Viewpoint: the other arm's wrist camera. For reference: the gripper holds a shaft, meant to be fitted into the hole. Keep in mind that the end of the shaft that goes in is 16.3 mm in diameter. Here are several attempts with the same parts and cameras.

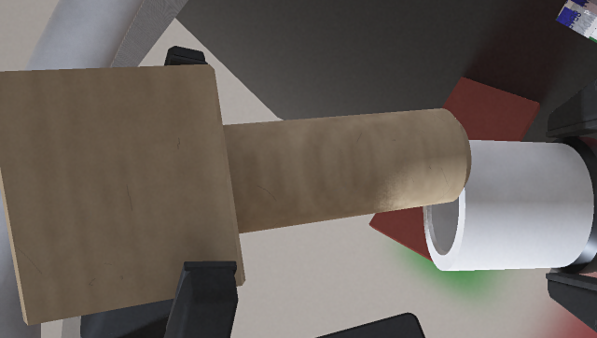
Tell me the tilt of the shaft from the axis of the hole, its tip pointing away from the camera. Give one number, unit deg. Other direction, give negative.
7
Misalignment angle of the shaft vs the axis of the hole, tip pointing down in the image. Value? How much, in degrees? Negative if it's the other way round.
-8
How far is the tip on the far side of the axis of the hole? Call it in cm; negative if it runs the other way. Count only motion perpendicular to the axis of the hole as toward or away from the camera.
-1.03
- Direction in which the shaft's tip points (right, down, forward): [0.93, -0.14, 0.33]

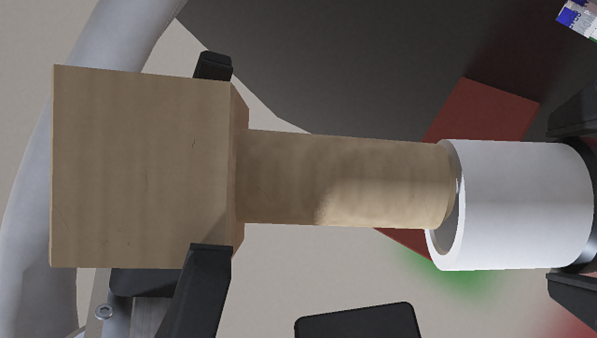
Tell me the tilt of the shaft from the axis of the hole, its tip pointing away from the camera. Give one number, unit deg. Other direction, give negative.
0
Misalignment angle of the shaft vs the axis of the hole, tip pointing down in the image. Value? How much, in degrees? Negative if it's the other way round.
2
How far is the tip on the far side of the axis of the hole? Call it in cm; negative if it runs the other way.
-0.35
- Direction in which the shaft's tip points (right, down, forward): [0.97, 0.04, 0.23]

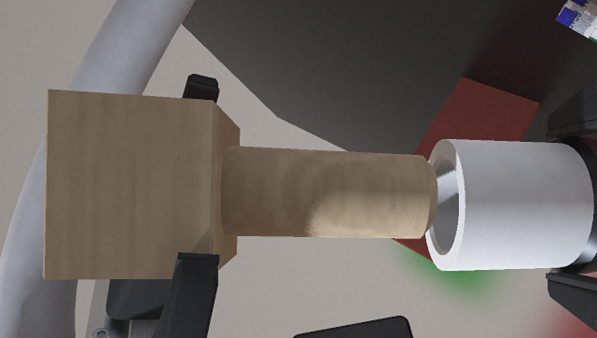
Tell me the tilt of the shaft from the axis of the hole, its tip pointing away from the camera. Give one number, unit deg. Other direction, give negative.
-2
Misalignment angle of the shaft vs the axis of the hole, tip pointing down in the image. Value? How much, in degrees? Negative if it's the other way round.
1
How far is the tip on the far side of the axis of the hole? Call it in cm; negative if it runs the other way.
-0.09
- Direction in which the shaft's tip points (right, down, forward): [0.98, 0.03, 0.20]

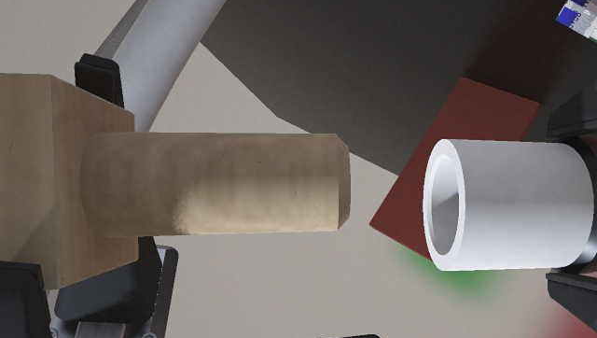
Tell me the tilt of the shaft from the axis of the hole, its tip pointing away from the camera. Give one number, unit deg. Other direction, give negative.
-3
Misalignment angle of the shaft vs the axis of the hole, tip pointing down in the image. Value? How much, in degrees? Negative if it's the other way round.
-1
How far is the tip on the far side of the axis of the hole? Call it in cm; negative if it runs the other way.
-0.96
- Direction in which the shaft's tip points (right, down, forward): [0.98, -0.02, 0.18]

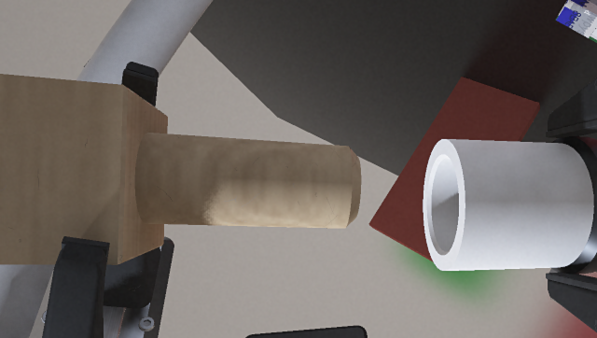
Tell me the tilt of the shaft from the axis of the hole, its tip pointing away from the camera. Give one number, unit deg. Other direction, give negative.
1
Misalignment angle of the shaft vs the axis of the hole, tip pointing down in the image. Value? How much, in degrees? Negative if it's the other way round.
2
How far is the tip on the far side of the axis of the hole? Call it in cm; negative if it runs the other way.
0.36
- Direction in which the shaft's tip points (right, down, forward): [0.97, 0.04, 0.25]

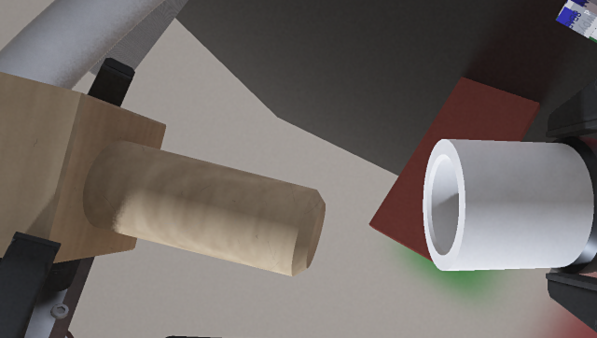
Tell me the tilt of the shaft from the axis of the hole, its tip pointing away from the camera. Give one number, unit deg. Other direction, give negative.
-11
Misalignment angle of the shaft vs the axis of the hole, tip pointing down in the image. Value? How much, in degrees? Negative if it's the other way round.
15
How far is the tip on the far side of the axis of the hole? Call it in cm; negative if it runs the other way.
-0.23
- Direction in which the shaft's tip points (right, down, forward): [0.97, 0.25, 0.03]

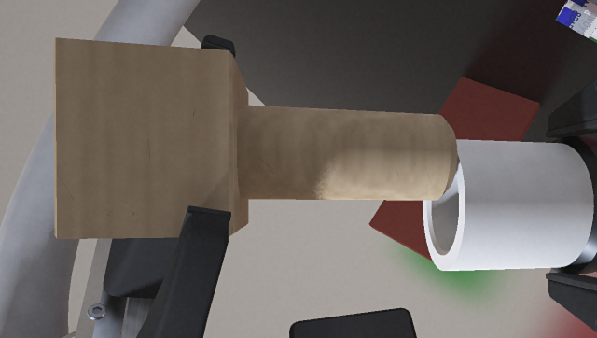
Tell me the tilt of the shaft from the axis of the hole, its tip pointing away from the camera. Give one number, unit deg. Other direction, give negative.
0
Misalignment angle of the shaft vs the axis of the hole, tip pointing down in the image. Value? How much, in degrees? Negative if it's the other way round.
0
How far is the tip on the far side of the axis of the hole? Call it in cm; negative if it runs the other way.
-0.29
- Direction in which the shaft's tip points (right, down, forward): [0.97, 0.00, 0.23]

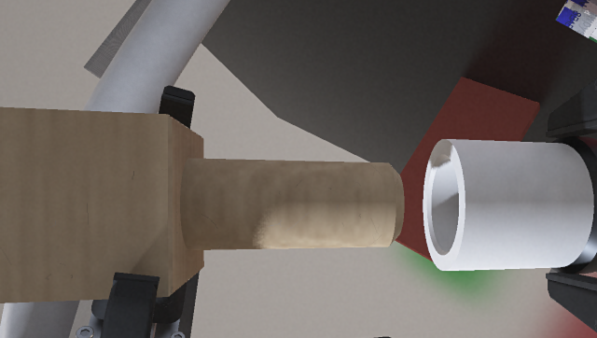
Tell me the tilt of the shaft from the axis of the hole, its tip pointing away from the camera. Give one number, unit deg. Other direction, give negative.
0
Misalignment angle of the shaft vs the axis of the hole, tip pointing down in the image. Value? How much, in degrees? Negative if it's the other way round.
0
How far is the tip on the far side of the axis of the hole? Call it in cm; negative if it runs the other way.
0.00
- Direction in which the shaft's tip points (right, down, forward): [0.97, 0.00, 0.23]
